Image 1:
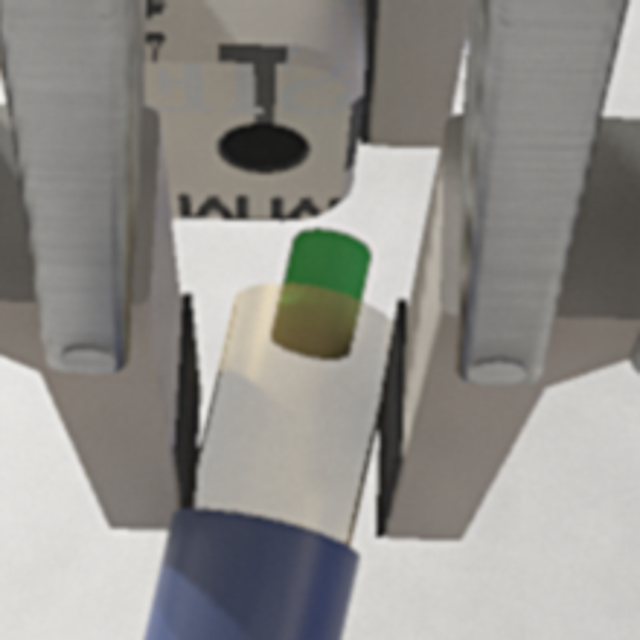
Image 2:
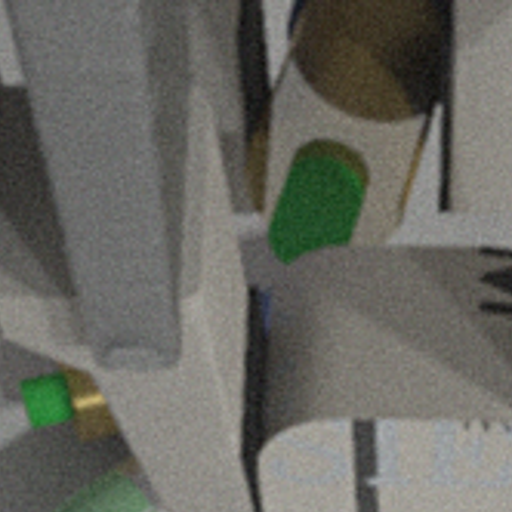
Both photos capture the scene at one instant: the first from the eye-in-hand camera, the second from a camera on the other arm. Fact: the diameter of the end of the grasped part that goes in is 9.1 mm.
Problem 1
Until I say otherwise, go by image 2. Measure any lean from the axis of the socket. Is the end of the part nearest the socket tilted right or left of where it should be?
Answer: left
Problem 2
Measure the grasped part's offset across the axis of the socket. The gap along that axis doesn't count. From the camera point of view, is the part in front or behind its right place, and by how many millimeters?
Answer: In front, 2 mm
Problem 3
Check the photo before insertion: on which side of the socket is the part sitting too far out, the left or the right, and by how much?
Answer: The left, 8 mm
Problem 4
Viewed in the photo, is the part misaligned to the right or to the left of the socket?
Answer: Left
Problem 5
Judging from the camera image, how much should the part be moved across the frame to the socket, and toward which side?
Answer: 8 mm toward the right
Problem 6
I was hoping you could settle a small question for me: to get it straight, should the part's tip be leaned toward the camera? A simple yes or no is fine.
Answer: No
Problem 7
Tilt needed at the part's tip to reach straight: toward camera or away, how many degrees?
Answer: Away, 5°
